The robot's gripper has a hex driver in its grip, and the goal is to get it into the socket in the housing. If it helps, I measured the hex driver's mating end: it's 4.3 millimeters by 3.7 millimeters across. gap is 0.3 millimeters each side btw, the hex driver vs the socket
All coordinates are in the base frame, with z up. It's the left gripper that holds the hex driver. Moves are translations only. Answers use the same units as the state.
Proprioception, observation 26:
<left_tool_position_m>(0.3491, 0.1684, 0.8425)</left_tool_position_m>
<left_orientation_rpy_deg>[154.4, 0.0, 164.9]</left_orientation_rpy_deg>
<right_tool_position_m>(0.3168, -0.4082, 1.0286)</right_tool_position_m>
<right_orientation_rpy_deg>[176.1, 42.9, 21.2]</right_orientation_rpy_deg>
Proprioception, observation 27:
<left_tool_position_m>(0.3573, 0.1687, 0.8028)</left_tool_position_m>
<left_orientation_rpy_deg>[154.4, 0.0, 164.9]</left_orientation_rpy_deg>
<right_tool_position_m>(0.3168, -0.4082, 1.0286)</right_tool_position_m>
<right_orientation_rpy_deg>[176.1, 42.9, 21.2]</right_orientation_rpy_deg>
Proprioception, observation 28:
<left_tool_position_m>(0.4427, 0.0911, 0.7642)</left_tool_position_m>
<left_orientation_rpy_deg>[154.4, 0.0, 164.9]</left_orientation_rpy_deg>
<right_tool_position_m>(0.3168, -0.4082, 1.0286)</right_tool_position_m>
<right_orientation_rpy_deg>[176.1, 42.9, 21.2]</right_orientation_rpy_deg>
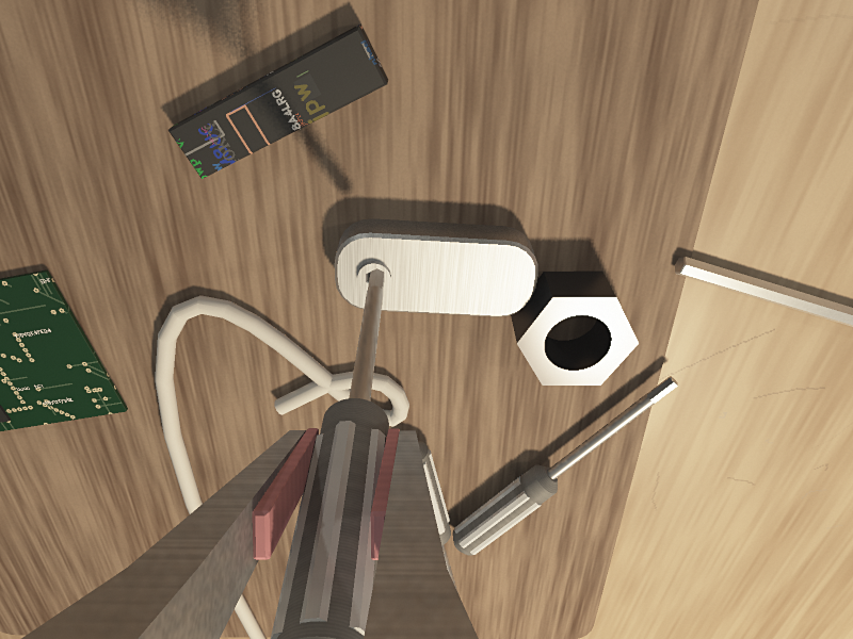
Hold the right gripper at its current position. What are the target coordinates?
(0.3168, -0.4082, 1.0286)

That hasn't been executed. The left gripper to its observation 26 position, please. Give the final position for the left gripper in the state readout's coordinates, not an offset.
(0.3491, 0.1684, 0.8425)

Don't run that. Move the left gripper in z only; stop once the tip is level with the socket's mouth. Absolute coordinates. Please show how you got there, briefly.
Now at (0.4427, 0.0911, 0.7642)
Move by (0.0000, 0.0000, -0.0108)
x: 0.4427 + 0.0000 = 0.4427
y: 0.0911 + 0.0000 = 0.0911
z: 0.7642 - 0.0108 = 0.7534
Answer: (0.4427, 0.0911, 0.7534)
